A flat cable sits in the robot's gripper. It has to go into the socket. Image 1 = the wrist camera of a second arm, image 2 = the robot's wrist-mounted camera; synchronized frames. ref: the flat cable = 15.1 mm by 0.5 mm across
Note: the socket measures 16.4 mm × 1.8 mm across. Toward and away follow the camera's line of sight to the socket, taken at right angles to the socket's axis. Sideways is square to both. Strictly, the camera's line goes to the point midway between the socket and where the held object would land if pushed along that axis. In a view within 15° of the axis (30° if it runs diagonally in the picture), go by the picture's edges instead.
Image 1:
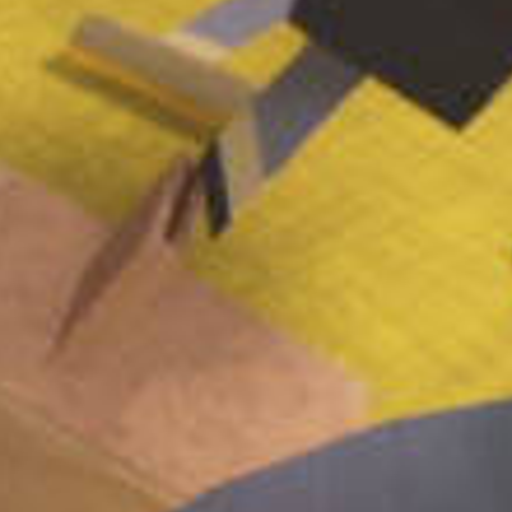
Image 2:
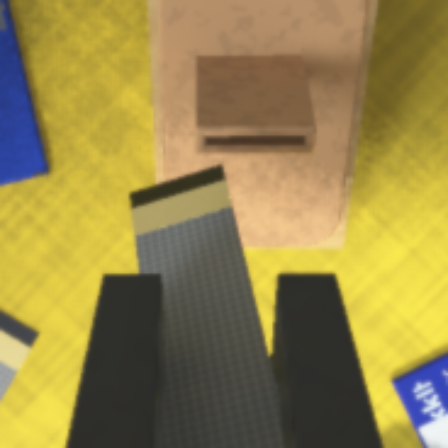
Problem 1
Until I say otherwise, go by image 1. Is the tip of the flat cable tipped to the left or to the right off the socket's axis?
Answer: left
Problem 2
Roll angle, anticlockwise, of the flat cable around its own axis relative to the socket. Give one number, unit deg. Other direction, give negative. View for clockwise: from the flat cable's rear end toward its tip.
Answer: 16
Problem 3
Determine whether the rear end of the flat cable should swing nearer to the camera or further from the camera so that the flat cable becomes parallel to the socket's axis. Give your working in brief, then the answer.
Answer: If it were straight, the flat cable would be seen about 53° from end-on
It's seen about 62° from end-on
Its rear end leans 62 - 53 = 9° further from the camera, so its tip points nearer to the camera
So: nearer
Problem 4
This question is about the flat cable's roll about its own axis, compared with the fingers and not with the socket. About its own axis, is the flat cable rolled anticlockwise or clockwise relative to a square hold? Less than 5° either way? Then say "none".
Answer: anticlockwise
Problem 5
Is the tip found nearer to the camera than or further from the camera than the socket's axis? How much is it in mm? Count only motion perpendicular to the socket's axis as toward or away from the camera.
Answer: 12.8 mm nearer
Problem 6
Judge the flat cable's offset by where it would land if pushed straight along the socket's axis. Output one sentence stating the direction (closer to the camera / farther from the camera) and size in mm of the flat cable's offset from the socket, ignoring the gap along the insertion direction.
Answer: The flat cable is 12.8 mm closer to the camera.
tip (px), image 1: (205, 198)
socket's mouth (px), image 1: (182, 201)
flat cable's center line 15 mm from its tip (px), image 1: (284, 114)
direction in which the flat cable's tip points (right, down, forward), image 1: [-0.65, 0.68, 0.34]
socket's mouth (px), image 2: (255, 141)
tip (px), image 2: (175, 179)
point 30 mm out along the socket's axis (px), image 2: (266, 255)
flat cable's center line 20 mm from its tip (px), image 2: (192, 269)
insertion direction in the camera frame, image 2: [0.00, -0.69, 0.73]
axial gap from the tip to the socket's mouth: 12.2 mm
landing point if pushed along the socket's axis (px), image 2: (177, 137)
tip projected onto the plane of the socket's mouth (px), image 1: (154, 260)
